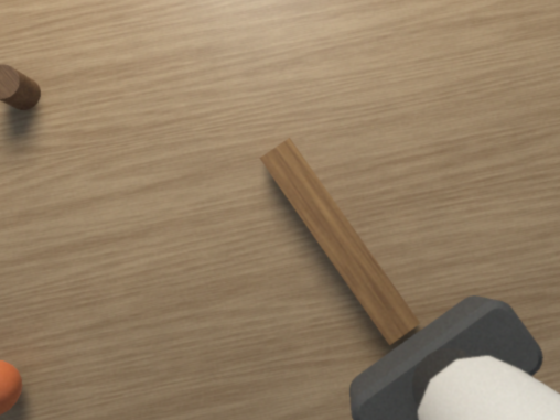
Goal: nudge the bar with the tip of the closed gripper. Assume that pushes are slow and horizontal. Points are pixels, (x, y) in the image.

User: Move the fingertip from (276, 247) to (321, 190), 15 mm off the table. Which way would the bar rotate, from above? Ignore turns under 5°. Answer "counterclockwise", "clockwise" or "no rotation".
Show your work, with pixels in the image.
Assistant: In the image, it goes mostly up.
The center of mass is at (338, 240).
The push's line passes left of the center of mass.
Pushing up, left of the center of mass, turns it clockwise.
Answer: clockwise
